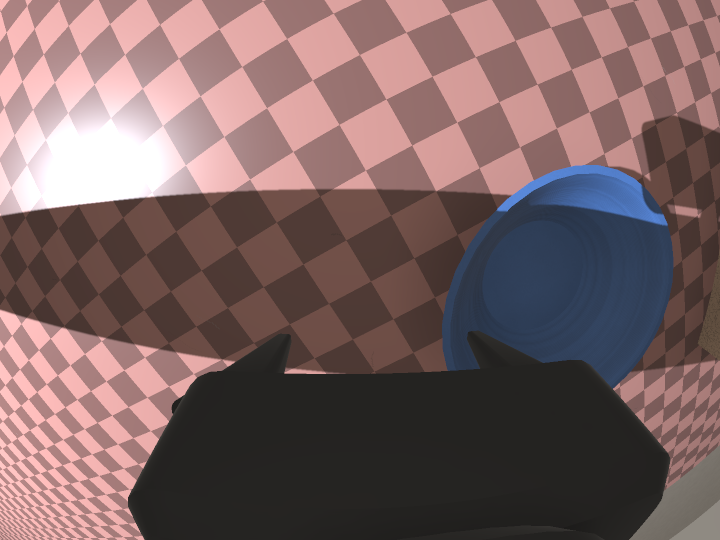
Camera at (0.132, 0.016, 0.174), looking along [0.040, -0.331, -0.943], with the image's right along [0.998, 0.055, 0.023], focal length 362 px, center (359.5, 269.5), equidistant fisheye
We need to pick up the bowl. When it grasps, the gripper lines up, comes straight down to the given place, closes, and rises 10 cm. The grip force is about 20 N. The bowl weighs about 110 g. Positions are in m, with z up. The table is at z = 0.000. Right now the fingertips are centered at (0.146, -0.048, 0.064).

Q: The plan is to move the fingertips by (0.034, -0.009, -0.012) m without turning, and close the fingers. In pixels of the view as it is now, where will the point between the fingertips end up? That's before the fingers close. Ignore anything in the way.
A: (458, 344)

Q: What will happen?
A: The fingers miss it, and close on air.
